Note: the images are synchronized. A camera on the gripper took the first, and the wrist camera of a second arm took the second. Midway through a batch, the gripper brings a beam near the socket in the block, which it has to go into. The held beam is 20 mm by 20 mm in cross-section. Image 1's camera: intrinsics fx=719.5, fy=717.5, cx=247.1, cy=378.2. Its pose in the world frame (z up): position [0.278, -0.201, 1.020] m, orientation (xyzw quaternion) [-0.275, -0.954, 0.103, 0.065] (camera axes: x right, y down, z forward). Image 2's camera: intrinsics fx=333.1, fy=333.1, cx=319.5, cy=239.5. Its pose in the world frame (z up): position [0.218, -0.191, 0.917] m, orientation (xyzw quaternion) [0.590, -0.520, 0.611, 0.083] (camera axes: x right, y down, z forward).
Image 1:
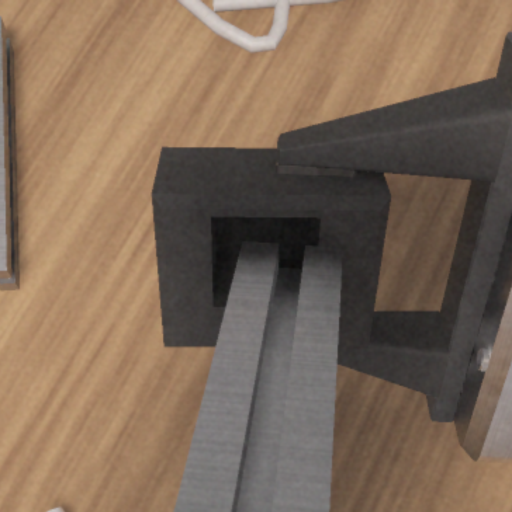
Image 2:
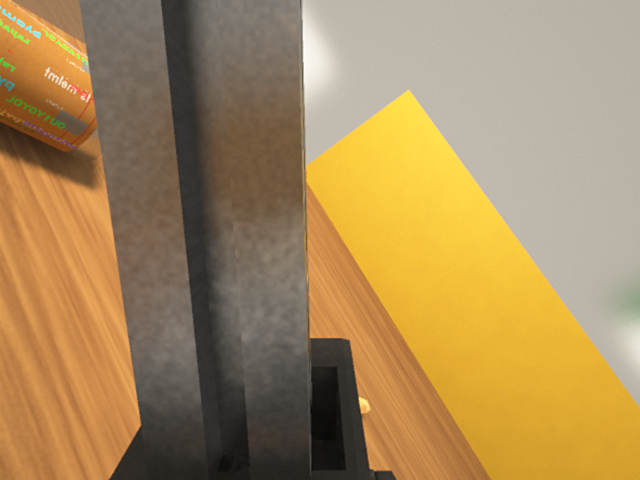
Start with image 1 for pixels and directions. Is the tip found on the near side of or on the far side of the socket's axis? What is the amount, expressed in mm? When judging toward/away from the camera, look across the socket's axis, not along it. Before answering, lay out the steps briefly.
Image 1: tip at (290, 286), socket at (264, 264)
Image 2: tip at (246, 430), socket at (278, 409)
Let g be the gap along the axis, d the offset away from image 1's camera, and s the offset to the right in image 1
s ≈ 5.1 mm
In image 1 it looks 4.7 mm out along the axis: 0.52 g + 0.85 d - 0.03 s = 4.7
In image 2 it looks -2.4 mm out along the axis: 0.7 g + 0.04 d - 0.71 s = -2.4
Solving: g = 1.5 mm, d = 4.8 mm
Answer: Far side, 4.8 mm

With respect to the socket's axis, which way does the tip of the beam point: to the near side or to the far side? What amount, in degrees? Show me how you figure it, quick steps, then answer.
Tip at (290, 286)
50 mm back along its center line: (264, 464)
If it were straight, that would be at (305, 462)
The difference has a component of 0.8 px to the far side
At about 4.37 px/mm, that's 0.8 / 4.37 = 0.2 mm
Its rear end leans asin(0.2 / 50) = 0° that way
Answer: 0 deg

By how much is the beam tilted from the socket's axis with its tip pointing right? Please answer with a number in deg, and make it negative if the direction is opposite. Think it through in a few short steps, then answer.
Tip at (290, 286)
50 mm back along its center line: (264, 464)
If it were straight, that would be at (305, 462)
The difference has a component of 40.5 px left
At about 6.41 px/mm, that's 40.5 / 6.41 = 6.3 mm
Its rear end leans asin(6.3 / 50) = 7° that way, so its tip points right
Answer: 7
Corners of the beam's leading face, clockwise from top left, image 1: (242, 241), (342, 247), (334, 328), (243, 321)
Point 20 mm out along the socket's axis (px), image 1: (266, 321)
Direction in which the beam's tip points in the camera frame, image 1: [0.13, -0.65, 0.75]
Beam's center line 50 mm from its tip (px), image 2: (222, 84)
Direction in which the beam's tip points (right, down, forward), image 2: [0.02, 0.98, 0.21]
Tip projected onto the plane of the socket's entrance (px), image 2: (247, 438)
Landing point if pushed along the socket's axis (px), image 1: (290, 282)

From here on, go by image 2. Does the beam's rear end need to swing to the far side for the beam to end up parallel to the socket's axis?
No

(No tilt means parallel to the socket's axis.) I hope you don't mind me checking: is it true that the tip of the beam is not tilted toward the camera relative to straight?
No

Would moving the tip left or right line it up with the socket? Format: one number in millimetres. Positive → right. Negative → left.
5.3

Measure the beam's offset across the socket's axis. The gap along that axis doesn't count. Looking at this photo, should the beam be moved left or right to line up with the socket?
It should be moved right.
